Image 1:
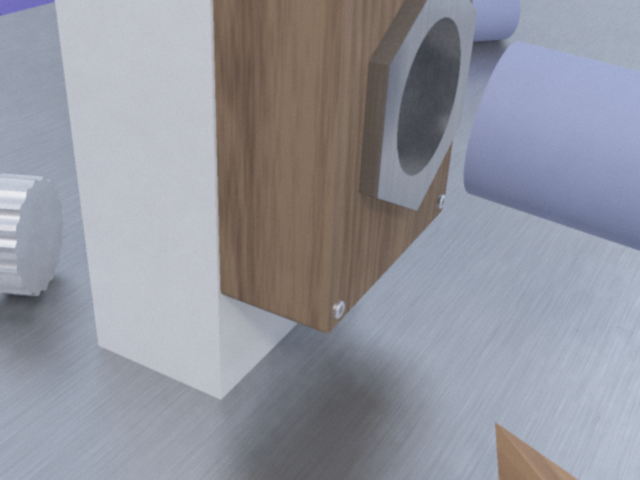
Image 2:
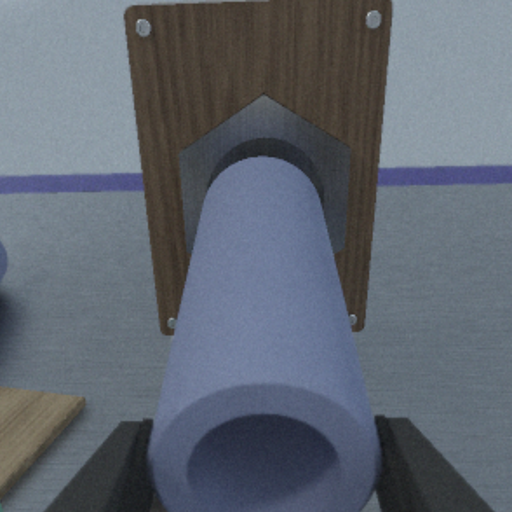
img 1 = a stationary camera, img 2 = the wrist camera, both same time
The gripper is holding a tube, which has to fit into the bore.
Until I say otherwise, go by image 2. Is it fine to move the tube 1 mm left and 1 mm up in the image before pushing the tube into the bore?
No. That move goes the wrong way. Tilt the tube's rear end 3.4° up in the image, pivoting on its leading end. Move the tube 1 mm right and 1 mm up in the image. Then slide it straight in.

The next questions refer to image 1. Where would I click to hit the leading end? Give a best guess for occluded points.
[494, 119]

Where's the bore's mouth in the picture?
[430, 98]

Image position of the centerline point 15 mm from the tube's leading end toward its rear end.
[556, 137]

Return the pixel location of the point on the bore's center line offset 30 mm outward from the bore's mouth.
[551, 126]

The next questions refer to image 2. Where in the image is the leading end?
[261, 220]

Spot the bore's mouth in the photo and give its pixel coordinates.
[264, 202]

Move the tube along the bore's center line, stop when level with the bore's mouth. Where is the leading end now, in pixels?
[261, 206]

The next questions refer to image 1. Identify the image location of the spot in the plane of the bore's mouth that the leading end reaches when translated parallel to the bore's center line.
[428, 104]
